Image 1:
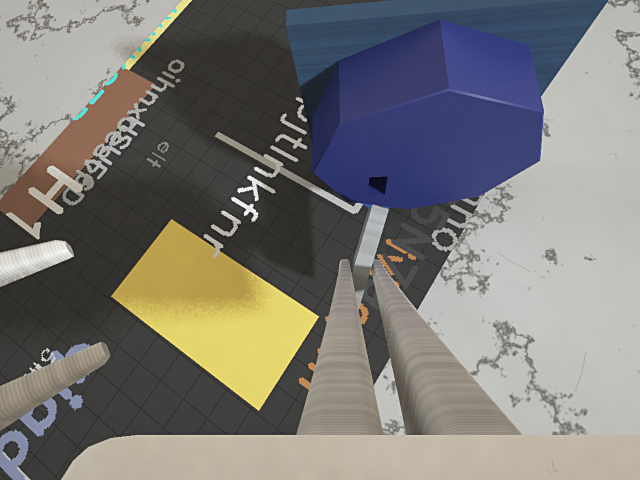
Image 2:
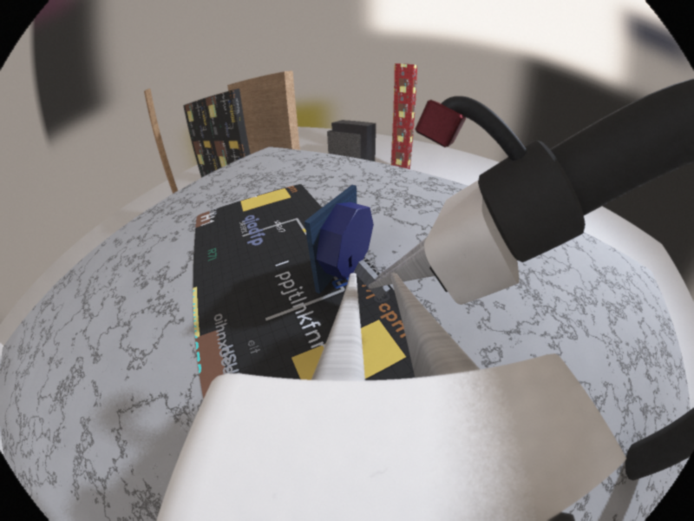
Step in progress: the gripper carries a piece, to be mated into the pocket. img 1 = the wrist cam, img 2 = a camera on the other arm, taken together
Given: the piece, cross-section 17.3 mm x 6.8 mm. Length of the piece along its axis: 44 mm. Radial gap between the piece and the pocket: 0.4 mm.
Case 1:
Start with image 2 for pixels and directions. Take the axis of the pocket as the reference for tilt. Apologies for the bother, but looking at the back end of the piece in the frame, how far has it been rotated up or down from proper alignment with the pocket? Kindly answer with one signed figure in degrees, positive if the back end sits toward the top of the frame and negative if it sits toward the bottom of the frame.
-25.8°
